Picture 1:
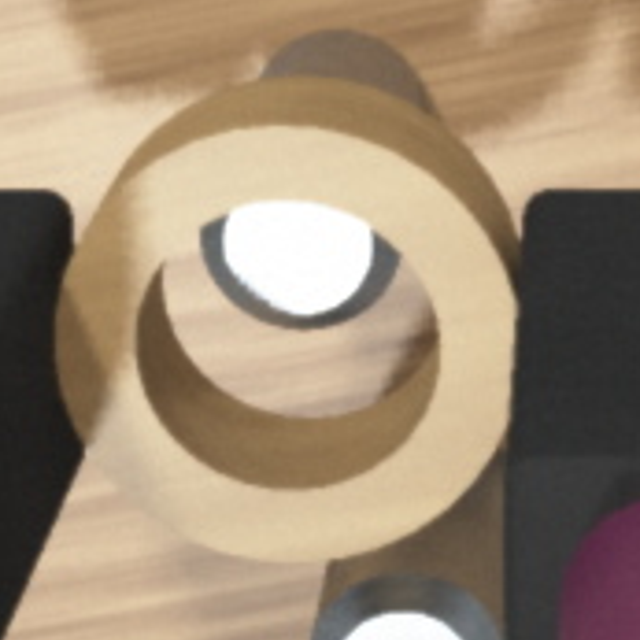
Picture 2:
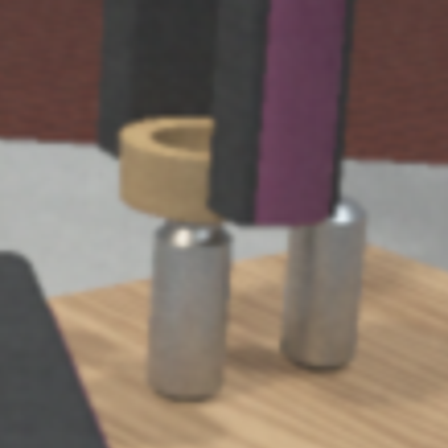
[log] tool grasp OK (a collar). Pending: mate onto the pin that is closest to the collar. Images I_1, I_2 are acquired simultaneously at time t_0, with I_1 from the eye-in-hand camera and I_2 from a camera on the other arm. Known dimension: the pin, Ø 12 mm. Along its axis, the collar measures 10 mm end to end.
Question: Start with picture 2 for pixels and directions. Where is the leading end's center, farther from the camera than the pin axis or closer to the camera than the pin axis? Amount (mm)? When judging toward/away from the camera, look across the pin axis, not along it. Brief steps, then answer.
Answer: Picture 2: leading end at (199, 200), pin at (194, 224)
Picture 1: leading end at (306, 284), pin at (297, 244)
Let g be the gap along the axis, d the offset away from picture 2's camera, and s the offset to the right in picture 2
s ≈ 0.6 mm
In picture 2 it looks 3.6 mm out along the axis: 0.96 g + 0.29 d = 3.6
In picture 1 it looks 1.2 mm across the axis (right is positive): 0.98 d - 0.21 s = 1.2
Solving: g = 3.3 mm, d = 1.4 mm
Answer: Farther, 1.4 mm
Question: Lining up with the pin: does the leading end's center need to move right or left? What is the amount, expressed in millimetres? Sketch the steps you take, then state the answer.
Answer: Leading end at (199, 200), pin at (194, 224)
Gap along the axis ≈ 3.4 mm
Pushed straight on, it lands at (198, 221)
Its miss has a component of 3.9 px right
Scale that way ≈ 6.64 px/mm
Offset = 3.9 / 6.64 = 0.6 mm
Answer: Left, 0.6 mm
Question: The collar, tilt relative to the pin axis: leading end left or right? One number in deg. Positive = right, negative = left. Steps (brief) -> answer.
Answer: Leading end at (199, 200)
10 mm back along its center line: (203, 138)
If it were straight, that would be at (203, 138)
The difference has a component of 0.1 px left
At about 6.69 px/mm, that's 0.1 / 6.69 = 0.0 mm
Its rear end leans asin(0.0 / 10) = 0° that way
Answer: 0
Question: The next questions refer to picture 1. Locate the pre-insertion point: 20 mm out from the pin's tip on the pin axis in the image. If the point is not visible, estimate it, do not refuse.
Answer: (255, 377)
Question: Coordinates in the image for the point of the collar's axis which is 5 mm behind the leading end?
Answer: (297, 316)
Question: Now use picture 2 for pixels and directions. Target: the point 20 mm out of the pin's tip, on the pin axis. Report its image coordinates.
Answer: (202, 97)
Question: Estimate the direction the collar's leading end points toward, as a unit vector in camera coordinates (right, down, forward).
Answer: [-0.01, 0.97, 0.25]
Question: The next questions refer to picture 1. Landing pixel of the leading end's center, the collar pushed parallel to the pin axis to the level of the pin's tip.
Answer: (312, 263)
